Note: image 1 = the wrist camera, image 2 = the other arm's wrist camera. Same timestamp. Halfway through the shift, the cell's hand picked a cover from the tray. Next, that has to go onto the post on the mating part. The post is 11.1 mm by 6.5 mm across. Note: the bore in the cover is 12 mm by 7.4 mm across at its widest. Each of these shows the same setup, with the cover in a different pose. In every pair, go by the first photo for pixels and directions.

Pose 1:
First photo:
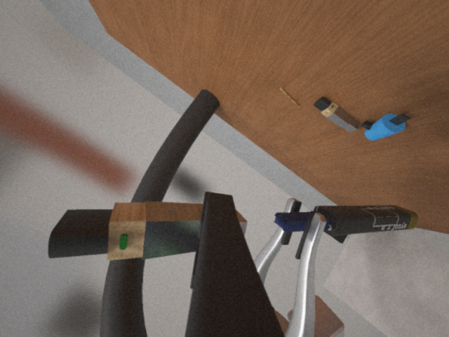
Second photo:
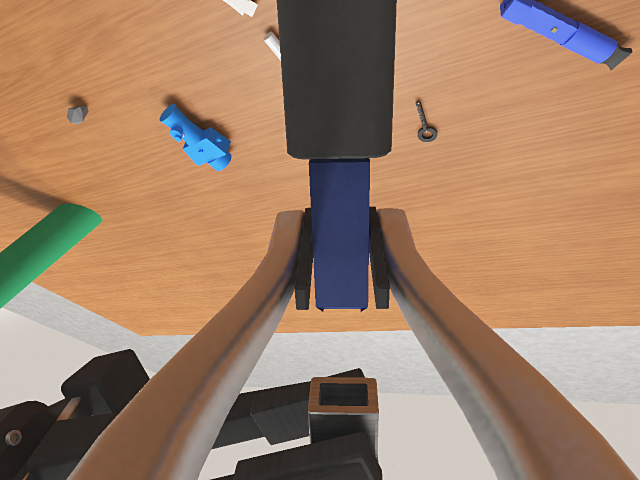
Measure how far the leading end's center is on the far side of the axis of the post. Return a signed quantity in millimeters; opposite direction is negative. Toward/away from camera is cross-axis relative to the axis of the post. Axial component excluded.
0
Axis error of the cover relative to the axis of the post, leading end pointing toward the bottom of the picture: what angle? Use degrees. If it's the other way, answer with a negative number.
0
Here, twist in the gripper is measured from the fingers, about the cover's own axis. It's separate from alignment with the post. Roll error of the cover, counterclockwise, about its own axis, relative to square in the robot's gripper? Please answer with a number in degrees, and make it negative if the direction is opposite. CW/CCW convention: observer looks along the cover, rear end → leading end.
0
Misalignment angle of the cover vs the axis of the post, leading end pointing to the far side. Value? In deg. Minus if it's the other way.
0

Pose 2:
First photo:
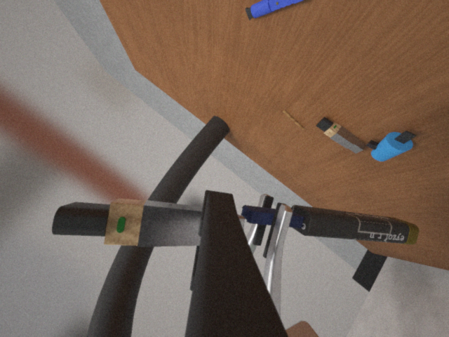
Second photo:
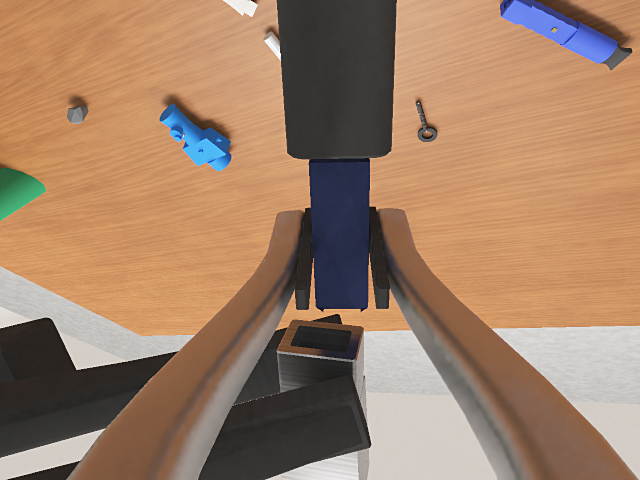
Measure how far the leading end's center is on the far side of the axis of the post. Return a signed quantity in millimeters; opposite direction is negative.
-2
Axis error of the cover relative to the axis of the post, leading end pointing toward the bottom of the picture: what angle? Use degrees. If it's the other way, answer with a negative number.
-2
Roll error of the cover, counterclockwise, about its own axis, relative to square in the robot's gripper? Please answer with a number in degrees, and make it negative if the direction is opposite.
17
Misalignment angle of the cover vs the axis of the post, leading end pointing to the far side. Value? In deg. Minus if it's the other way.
-1
